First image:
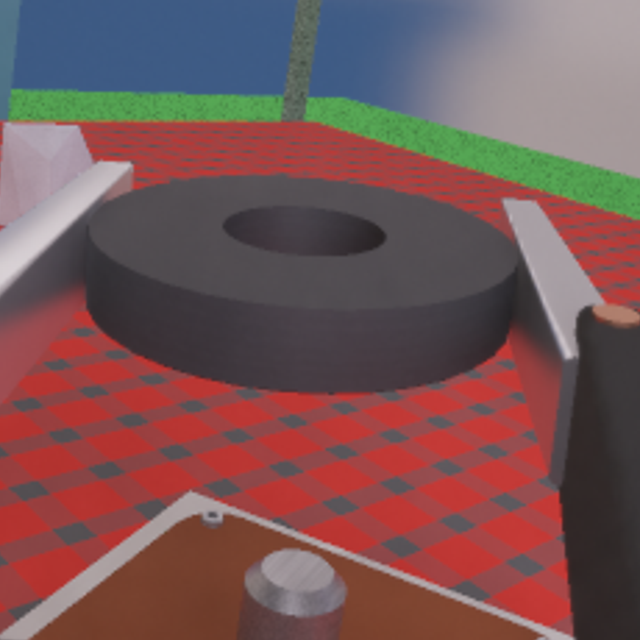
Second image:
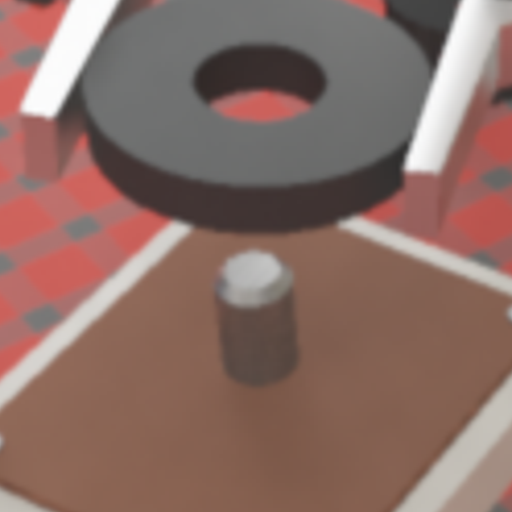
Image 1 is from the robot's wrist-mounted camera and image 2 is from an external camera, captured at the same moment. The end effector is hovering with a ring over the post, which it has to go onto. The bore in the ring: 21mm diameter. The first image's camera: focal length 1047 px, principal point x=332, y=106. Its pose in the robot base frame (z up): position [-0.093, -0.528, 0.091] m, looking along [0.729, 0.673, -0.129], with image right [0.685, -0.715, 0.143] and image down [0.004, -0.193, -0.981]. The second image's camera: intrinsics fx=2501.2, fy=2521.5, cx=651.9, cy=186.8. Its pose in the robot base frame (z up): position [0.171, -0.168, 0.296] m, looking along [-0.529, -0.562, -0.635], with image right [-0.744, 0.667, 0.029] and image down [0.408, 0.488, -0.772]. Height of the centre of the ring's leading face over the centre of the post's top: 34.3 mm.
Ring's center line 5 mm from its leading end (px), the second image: x=260, y=104
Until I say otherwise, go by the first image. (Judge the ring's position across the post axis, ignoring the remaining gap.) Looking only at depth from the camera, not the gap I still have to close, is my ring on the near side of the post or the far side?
It's on the far side.
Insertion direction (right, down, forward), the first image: [-0.14, 0.98, 0.13]
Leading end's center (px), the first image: x=299, y=299
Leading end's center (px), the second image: x=260, y=130
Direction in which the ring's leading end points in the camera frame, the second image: [-0.09, 0.80, 0.60]
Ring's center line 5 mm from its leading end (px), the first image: x=302, y=263
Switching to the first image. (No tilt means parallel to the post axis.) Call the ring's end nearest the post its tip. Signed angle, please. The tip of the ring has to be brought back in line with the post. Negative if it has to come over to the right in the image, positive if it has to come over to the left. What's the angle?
3°
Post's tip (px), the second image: x=252, y=270
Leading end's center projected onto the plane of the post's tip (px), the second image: x=274, y=291
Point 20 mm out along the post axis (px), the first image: x=319, y=424
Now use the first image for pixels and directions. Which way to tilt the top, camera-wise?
Away from the camera.
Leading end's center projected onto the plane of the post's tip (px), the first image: x=263, y=544
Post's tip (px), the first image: x=297, y=569
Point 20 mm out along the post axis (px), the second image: x=243, y=178
